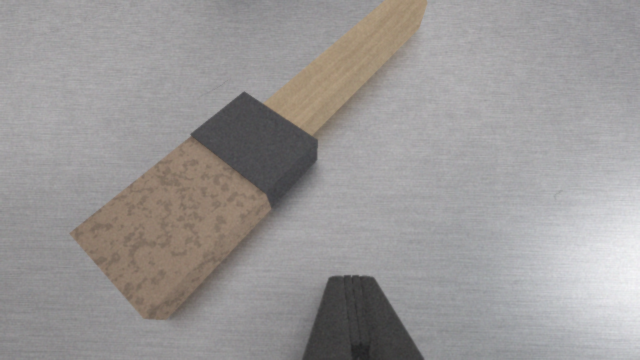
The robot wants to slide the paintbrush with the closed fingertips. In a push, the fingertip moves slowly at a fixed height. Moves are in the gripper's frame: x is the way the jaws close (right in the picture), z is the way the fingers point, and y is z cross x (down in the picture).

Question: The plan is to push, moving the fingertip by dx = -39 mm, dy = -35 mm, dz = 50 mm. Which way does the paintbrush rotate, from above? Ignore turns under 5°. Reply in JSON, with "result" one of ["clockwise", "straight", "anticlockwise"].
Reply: {"result": "clockwise"}
